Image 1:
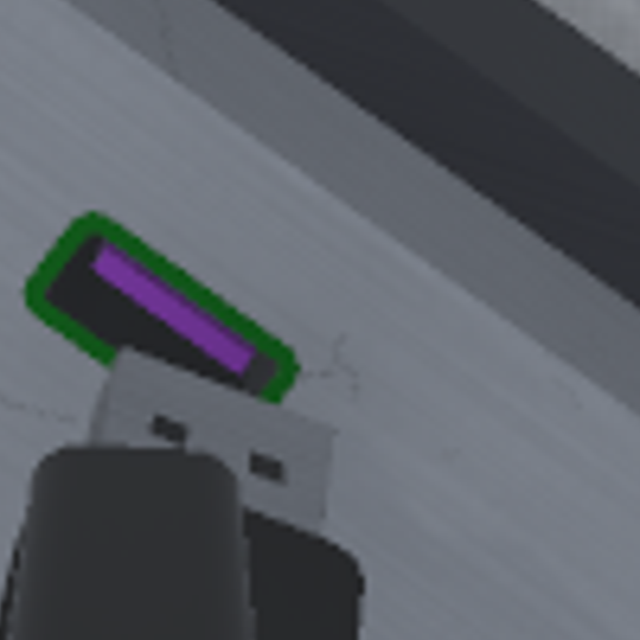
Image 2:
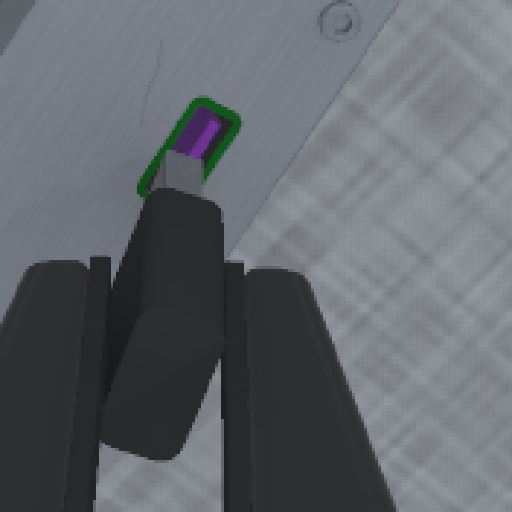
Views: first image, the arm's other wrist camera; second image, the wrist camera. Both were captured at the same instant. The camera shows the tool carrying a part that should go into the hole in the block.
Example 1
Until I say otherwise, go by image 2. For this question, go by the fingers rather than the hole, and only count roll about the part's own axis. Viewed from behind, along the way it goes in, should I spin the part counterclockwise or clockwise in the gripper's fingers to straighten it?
counterclockwise

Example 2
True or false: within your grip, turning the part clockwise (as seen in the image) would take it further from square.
True

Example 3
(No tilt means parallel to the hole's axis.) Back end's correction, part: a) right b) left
a

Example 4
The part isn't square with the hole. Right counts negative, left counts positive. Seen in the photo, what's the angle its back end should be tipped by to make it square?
-10°

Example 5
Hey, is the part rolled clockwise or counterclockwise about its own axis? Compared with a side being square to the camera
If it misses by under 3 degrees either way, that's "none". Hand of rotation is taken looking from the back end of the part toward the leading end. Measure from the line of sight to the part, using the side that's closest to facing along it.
clockwise

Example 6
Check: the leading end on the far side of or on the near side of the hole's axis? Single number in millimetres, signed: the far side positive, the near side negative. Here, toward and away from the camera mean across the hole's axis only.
2.4

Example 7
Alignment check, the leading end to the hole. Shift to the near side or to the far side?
near side

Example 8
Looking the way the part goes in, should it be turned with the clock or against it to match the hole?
With it

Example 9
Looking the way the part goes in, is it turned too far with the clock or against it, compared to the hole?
Against it
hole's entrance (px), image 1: (161,330)
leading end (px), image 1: (214,417)
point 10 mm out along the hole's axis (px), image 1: (134,410)
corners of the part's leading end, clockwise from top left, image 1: (121,343), (337,426), (305,491), (92,409)
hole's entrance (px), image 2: (189,155)
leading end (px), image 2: (168,197)
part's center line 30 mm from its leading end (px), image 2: (161,356)
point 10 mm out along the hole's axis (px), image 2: (203,196)
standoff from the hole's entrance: 3.4 mm
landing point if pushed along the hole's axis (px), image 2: (163,183)
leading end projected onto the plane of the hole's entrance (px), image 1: (221,390)
